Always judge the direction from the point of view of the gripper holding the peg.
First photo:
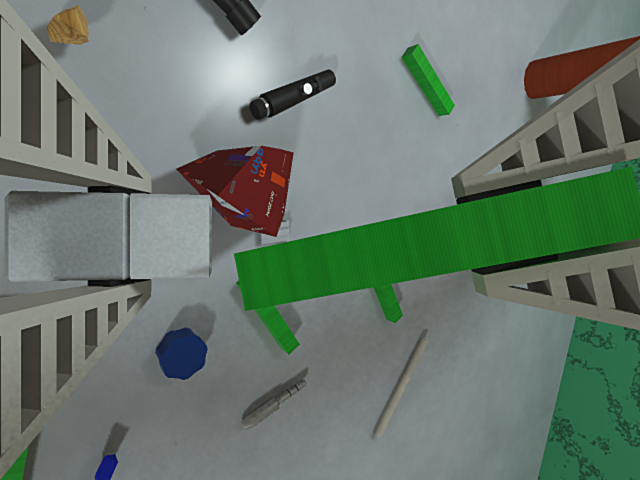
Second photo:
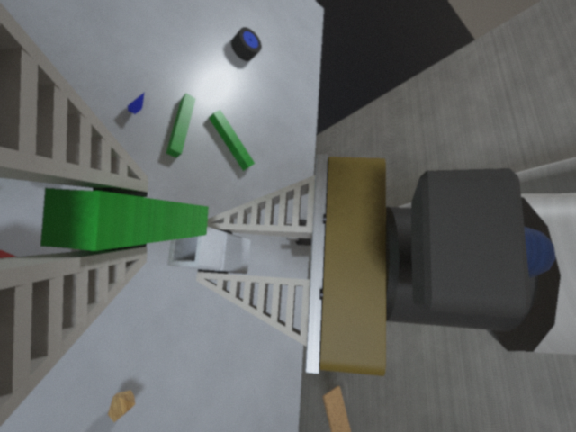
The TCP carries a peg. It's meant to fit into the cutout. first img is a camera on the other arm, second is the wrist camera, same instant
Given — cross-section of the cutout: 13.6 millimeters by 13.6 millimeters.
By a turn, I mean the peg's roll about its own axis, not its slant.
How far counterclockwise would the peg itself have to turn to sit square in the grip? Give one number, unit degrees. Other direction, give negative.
3

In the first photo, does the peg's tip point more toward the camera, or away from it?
Away
